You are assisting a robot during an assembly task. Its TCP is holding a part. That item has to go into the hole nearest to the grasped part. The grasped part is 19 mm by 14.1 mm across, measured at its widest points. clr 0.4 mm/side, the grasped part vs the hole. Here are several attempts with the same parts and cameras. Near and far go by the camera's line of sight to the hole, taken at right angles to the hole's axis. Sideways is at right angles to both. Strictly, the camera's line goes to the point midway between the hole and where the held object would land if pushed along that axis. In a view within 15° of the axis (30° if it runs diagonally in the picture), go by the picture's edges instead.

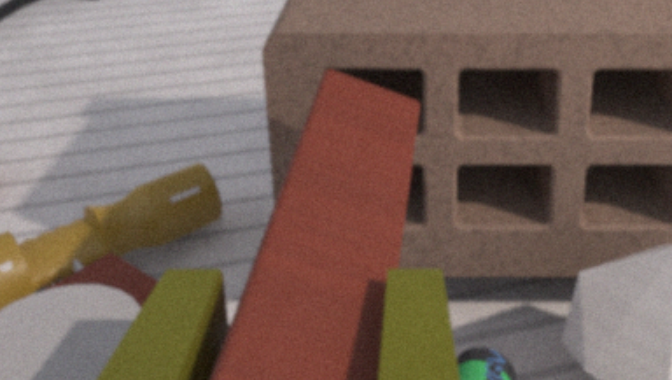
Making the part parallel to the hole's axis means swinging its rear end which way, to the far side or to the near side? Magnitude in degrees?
near side, 4°
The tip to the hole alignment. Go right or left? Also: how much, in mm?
right, 2 mm
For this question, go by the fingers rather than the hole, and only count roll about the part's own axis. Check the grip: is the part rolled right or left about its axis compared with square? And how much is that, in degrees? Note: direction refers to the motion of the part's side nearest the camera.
right, 21°

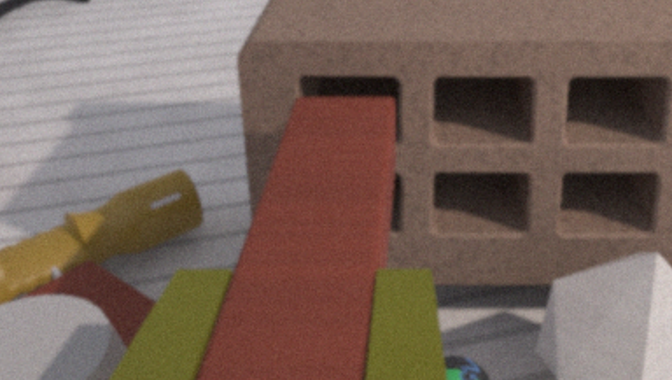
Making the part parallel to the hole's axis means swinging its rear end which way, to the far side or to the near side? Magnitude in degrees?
0°
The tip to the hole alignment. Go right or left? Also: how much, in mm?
0 mm
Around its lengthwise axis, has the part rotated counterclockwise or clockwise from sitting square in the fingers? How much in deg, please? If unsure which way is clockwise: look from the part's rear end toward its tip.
0°

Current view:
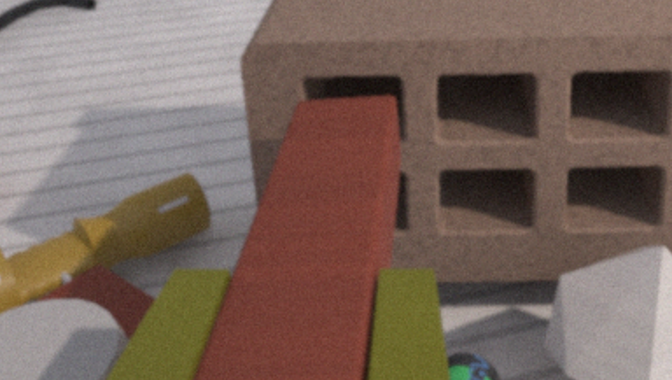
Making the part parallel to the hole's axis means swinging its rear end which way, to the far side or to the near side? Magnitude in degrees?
0°
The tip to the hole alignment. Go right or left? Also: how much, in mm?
0 mm
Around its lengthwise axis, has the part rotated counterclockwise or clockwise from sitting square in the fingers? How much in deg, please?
counterclockwise, 4°

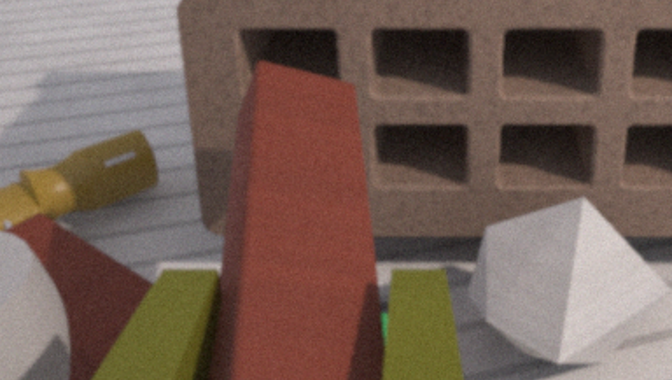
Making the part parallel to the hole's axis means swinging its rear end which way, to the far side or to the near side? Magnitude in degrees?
near side, 3°
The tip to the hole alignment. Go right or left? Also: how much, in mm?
left, 4 mm
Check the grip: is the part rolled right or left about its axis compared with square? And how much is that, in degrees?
right, 22°

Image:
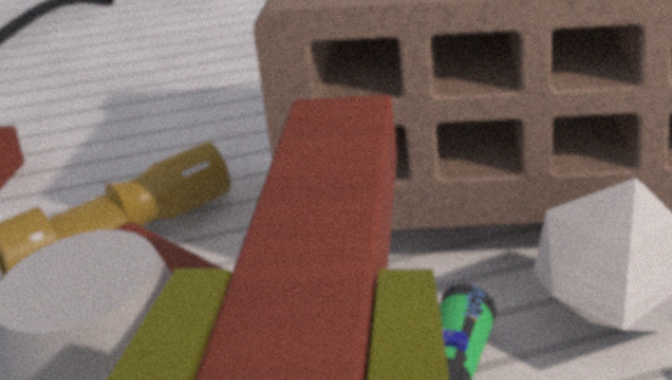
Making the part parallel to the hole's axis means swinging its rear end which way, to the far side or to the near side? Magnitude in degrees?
0°
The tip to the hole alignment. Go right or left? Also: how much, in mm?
0 mm
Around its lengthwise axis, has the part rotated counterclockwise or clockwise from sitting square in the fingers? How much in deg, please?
counterclockwise, 3°

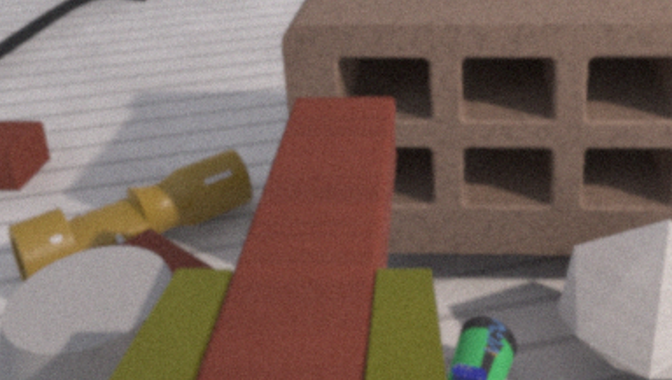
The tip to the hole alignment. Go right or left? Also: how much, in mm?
right, 5 mm
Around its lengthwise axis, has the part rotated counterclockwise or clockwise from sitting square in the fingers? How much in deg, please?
0°

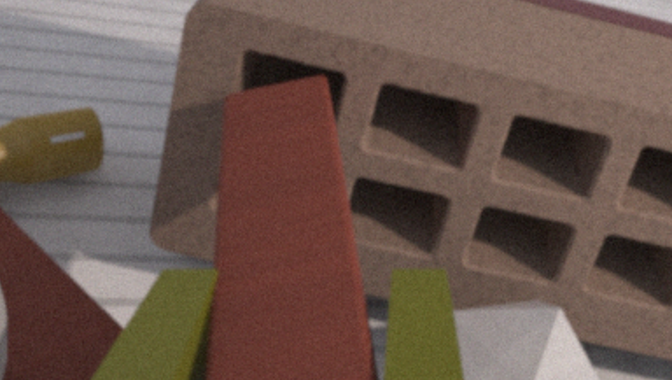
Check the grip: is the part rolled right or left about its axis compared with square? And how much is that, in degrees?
left, 7°

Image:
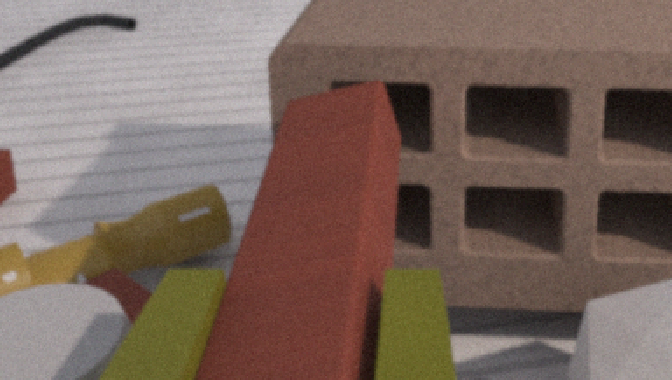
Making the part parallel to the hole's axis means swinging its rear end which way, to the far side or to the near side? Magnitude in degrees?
near side, 5°
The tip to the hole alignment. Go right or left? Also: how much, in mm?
right, 6 mm
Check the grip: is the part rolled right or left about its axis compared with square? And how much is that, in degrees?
left, 14°
